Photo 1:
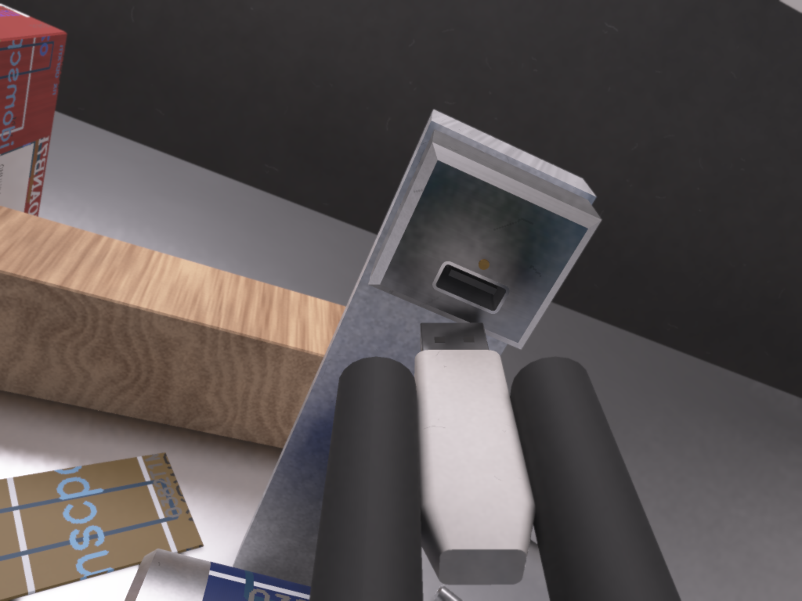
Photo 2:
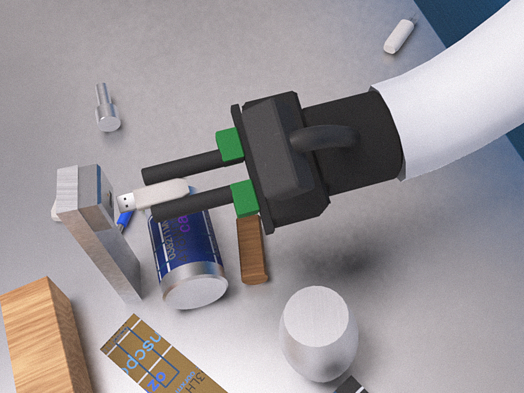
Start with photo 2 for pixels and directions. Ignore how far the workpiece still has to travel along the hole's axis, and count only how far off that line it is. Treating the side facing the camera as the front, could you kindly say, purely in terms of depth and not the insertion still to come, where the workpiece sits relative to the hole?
Behind it
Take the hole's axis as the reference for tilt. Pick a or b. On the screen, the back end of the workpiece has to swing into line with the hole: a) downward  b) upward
a
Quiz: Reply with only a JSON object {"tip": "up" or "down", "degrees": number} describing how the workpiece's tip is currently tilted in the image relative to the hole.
{"tip": "down", "degrees": 3}
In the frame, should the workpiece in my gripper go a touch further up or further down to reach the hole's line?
up
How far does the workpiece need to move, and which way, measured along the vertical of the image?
5.1 mm toward the top
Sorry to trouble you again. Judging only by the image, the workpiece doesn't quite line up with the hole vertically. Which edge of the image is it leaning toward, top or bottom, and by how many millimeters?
Bottom, 5.1 mm
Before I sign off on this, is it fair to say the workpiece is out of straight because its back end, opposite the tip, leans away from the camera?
Yes
